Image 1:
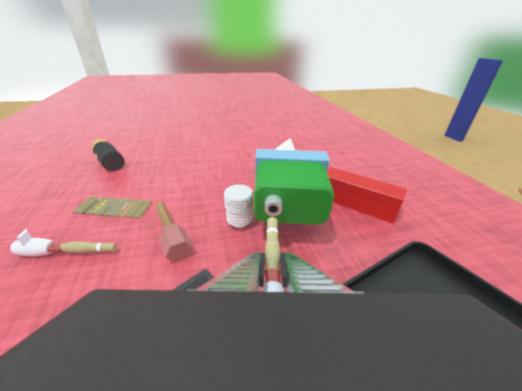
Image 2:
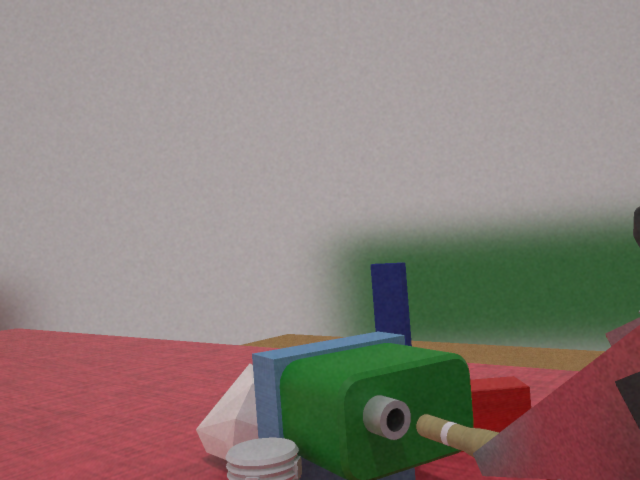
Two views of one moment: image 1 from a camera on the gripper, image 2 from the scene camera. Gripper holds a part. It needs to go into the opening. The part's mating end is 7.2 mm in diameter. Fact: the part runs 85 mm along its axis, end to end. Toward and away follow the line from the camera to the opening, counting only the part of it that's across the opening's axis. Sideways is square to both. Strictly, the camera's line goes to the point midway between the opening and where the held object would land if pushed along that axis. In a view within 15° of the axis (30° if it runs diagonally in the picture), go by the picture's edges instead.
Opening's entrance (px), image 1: (273, 209)
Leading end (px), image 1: (272, 220)
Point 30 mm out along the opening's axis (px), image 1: (272, 235)
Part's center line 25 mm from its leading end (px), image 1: (272, 246)
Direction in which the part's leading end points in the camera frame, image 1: [0.03, -0.59, 0.81]
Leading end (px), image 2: (424, 425)
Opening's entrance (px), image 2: (395, 419)
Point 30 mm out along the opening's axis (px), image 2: (455, 439)
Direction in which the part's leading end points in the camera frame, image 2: [-0.54, 0.01, 0.84]
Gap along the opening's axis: 16 mm
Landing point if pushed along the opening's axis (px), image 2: (393, 415)
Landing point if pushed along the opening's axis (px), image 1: (272, 207)
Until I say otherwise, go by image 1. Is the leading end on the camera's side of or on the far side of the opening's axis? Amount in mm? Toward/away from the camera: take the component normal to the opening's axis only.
2 mm to the camera's side
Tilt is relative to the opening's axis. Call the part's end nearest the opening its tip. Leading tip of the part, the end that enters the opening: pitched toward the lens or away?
Toward the lens
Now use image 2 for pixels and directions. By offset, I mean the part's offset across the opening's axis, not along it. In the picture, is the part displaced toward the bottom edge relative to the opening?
No
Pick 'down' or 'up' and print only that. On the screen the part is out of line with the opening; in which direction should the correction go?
down
